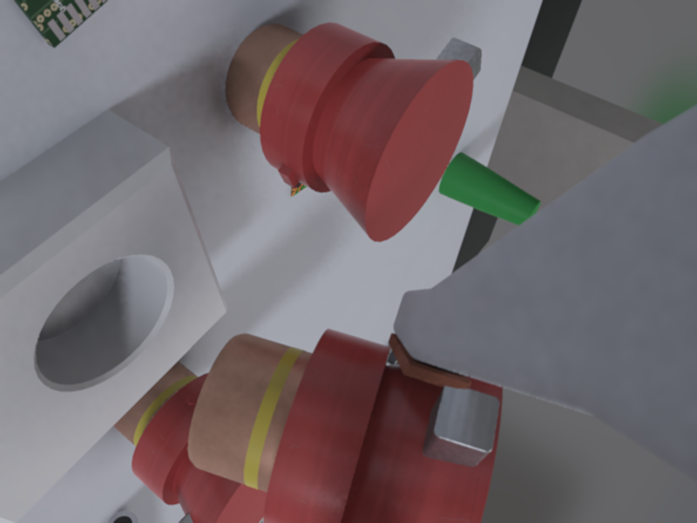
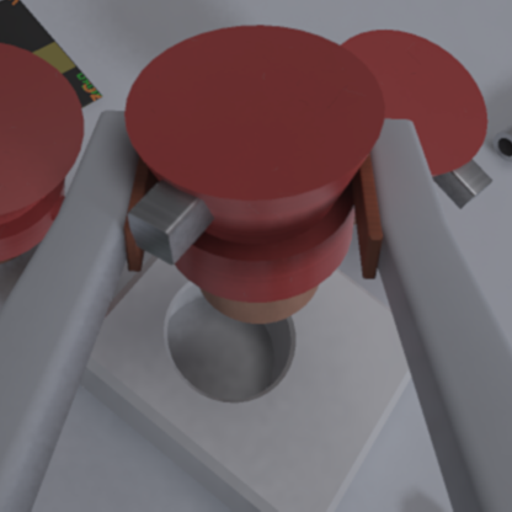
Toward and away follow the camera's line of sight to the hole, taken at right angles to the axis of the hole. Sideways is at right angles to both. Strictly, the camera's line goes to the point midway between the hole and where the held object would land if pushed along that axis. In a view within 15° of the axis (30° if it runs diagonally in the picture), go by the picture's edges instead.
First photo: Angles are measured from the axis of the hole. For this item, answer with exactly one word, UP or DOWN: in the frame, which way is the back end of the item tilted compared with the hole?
UP
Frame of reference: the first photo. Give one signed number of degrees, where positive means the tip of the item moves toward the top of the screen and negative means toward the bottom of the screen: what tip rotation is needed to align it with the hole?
19
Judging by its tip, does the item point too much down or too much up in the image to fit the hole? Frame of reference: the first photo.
down
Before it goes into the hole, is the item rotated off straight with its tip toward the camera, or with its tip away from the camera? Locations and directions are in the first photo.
It's rotated with its tip toward the camera.
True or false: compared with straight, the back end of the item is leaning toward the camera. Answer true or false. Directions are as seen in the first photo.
false
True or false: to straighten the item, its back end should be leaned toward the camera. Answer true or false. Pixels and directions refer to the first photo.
true
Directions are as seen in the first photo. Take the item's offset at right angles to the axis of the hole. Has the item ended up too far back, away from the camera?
Yes
